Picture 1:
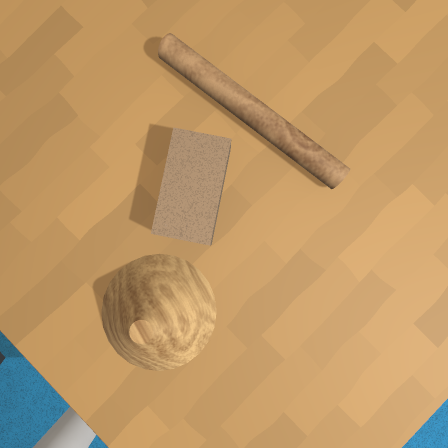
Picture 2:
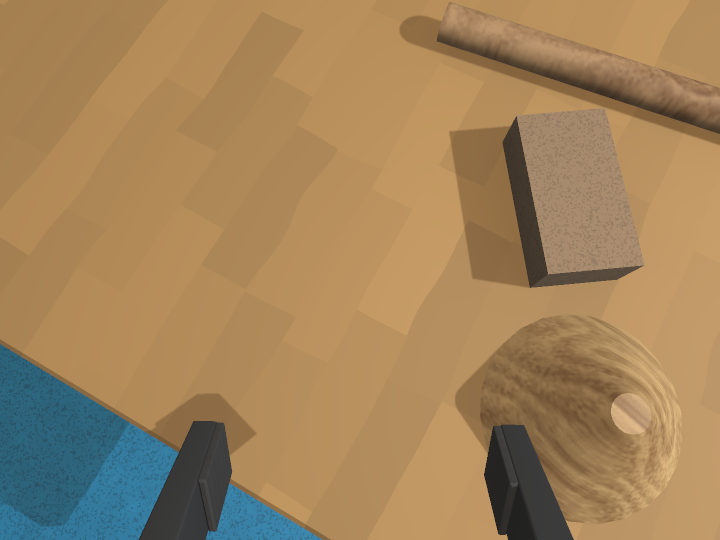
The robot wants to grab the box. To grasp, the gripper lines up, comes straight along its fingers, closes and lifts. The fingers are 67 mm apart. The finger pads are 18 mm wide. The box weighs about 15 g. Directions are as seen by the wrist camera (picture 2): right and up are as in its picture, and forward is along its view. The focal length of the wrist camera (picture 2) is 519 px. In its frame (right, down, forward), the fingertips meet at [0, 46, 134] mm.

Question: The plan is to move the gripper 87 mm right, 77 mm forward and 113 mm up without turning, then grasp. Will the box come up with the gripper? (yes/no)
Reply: no

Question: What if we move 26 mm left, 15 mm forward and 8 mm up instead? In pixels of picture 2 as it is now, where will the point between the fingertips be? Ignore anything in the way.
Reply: [266, 404]

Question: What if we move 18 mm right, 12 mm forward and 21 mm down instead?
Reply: [421, 509]
